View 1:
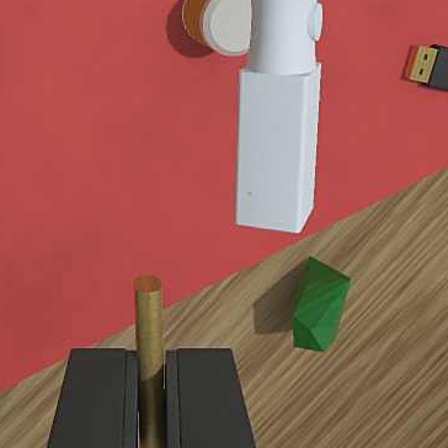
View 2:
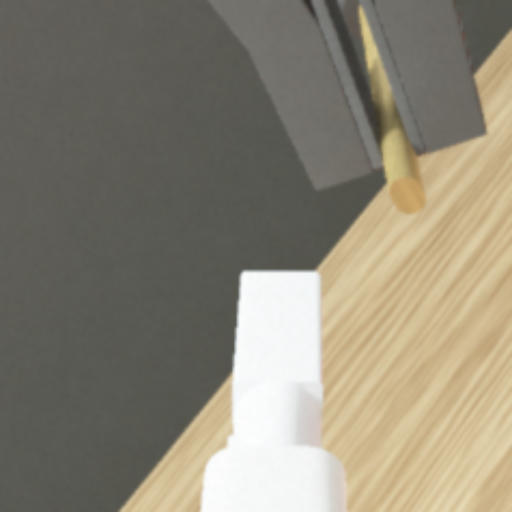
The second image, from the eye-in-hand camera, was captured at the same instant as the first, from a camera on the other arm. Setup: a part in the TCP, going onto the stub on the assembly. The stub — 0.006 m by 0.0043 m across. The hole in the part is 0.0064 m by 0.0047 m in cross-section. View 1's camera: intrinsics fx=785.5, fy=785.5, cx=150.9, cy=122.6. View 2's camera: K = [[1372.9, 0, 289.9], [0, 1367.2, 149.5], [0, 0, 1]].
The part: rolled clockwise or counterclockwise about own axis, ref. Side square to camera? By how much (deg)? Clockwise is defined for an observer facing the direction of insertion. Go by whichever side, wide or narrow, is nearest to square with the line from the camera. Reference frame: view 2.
1 degree counterclockwise
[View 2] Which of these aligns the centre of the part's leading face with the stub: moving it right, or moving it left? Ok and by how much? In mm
18.5 mm right
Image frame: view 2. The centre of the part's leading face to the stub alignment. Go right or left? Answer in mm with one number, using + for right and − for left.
18.5
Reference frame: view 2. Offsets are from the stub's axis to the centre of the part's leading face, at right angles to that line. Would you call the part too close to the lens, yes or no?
No
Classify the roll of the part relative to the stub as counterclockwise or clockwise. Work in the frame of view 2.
Clockwise
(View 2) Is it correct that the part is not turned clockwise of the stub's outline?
No
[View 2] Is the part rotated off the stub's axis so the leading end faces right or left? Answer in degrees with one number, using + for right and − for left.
1
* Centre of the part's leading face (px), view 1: [274, 216]
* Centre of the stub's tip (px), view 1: [147, 283]
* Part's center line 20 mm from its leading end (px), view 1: [279, 95]
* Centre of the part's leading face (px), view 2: [281, 308]
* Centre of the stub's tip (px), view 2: [407, 195]
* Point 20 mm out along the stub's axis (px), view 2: [422, 271]
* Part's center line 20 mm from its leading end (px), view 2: [278, 399]
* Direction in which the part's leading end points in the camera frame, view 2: [0.01, -0.45, 0.89]
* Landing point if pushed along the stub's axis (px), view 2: [280, 275]
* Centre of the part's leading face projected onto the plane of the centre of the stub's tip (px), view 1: [273, 264]
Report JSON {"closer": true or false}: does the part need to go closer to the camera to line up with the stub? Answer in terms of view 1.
{"closer": true}
